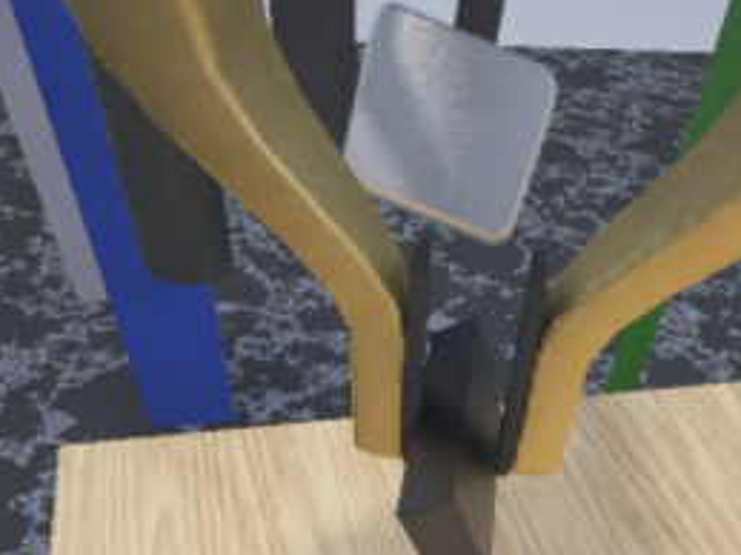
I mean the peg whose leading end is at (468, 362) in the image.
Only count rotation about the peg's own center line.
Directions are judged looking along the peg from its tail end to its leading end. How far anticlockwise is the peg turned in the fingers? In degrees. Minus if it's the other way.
26.9
